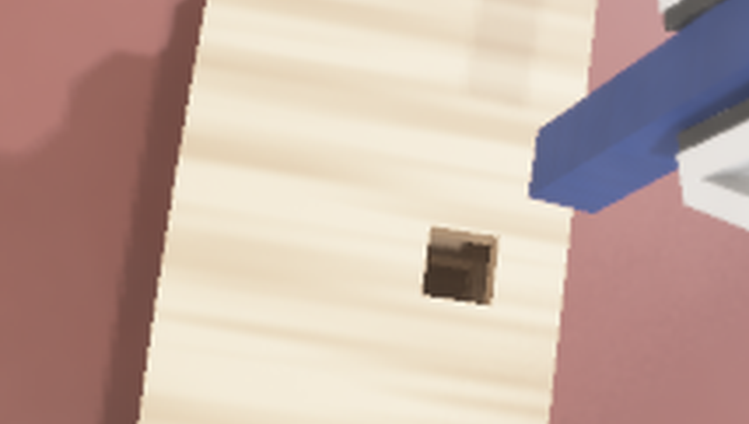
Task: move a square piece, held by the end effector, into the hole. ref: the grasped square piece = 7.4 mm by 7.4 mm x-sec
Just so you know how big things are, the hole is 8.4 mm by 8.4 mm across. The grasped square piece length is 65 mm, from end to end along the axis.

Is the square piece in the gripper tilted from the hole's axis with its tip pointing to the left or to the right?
Left

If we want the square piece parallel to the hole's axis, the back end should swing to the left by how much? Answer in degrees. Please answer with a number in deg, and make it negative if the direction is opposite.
8

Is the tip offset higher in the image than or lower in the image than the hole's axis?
Higher

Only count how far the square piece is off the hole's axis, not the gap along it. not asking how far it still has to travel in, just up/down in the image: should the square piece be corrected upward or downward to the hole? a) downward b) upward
a

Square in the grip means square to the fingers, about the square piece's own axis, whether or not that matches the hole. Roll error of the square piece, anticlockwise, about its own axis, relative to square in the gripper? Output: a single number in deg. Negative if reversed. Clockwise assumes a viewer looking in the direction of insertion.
-16
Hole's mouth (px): [460, 265]
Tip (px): [565, 172]
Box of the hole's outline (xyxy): [421, 225, 499, 306]
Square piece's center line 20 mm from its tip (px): [644, 123]
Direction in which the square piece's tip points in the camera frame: [-0.42, 0.13, 0.90]

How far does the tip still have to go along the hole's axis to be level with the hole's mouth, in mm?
Can't tell exactly from nearly end-on: probably 23 to 45 mm. A look from the side would settle it.
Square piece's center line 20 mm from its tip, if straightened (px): [616, 121]
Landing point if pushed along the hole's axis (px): [507, 230]
